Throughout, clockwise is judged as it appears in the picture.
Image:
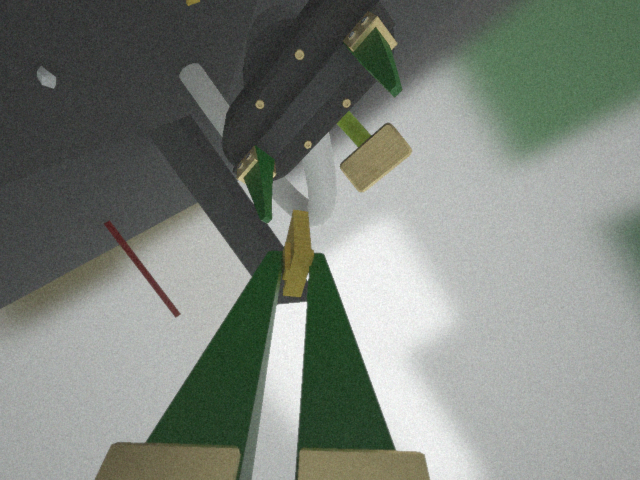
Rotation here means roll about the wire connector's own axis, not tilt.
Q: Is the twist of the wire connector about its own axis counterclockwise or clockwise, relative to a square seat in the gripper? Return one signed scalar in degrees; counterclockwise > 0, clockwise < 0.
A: -12
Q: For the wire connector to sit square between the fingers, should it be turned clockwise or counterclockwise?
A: Counterclockwise
